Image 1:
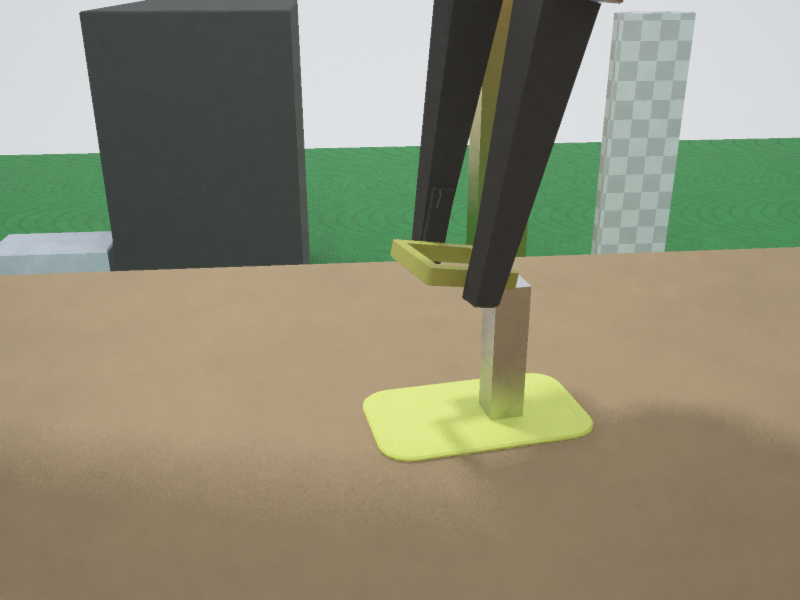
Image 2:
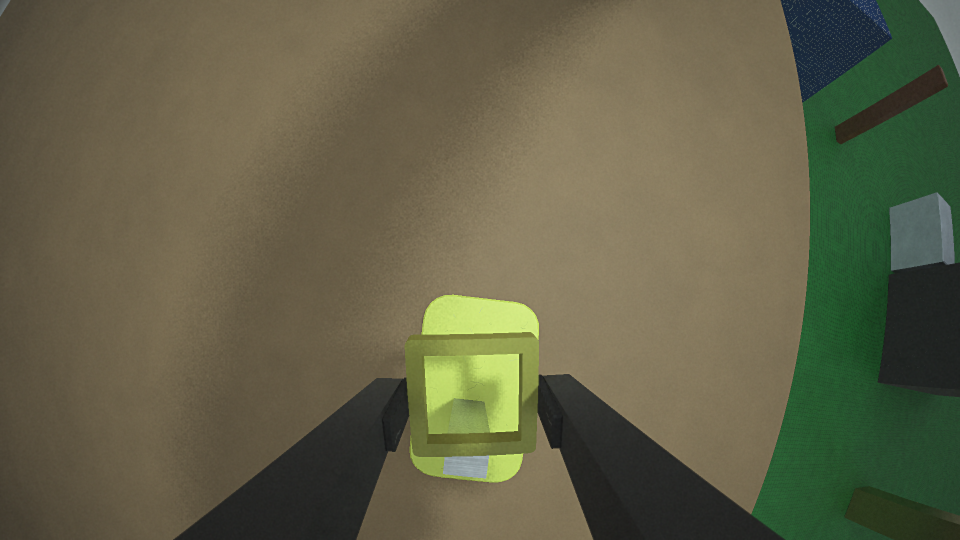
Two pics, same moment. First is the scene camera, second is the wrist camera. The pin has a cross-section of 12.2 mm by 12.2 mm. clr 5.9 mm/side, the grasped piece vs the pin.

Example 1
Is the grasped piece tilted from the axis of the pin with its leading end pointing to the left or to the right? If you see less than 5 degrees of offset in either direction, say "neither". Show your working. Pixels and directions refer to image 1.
Leading end at (451, 272)
10 mm back along its center line: (457, 242)
If it were straight, that would be at (451, 243)
The difference has a component of 5.1 px to the right
At about 3.12 px/mm, that's 5.1 / 3.12 = 1.6 mm
Its tail end leans asin(1.6 / 10) = 9° that way, so its leading end points to the left
Final answer: left
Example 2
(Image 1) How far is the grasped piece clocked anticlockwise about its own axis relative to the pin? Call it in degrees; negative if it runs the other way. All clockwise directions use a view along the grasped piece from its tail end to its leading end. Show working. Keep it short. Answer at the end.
Across its leading end, its midline runs from (406, 269) to (493, 274)
Matched to the pin, that would run from (404, 267) to (496, 277)
So it's rolled about 8° anticlockwise
Final answer: 8
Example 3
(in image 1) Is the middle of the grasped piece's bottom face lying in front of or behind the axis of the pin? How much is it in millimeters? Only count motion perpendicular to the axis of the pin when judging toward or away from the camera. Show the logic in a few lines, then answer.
Image 1: leading end at (451, 272), pin at (507, 281)
Image 2: leading end at (472, 392), pin at (466, 457)
Let g be the gap along the axis, d the offset away from image 1's camera, and s the offset to the right in image 1
s ≈ -18.5 mm
In image 1 it looks 2.0 mm out along the axis: 0.93 g + 0.36 d + 0.01 s = 2.0
In image 2 it looks 1.2 mm across the axis (right is positive): 0.9 d - 0.43 s = 1.2
Solving: g = 5.3 mm, d = -7.5 mm
Final answer: in front, 7.5 mm
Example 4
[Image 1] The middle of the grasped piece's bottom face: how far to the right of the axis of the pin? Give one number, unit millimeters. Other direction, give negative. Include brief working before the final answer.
Leading end at (451, 272), pin at (507, 281)
Gap along the axis ≈ 5.3 mm
Pushed straight on, it lands at (450, 287)
Its miss has a component of 56.3 px to the left
Scale that way ≈ 3.03 px/mm
Offset = 56.3 / 3.03 = 18.6 mm
Final answer: -18.6
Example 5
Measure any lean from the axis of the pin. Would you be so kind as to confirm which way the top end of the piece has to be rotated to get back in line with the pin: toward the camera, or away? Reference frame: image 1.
Toward
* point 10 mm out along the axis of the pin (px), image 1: (508, 253)
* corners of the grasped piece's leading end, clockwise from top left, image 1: (388, 255), (471, 261), (517, 290), (426, 285)
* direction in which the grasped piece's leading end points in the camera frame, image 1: [-0.17, 0.94, 0.29]
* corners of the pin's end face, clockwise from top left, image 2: (447, 434), (491, 439), (486, 478), (442, 473)
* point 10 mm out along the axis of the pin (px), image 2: (466, 470)
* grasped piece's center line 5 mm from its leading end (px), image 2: (473, 400)
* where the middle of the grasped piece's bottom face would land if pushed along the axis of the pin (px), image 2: (472, 389)
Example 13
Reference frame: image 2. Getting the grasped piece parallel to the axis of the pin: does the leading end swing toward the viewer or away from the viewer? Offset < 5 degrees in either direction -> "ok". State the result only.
away
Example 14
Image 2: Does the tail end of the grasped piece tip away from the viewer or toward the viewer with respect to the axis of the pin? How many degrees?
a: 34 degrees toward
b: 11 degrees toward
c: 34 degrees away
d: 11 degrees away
d
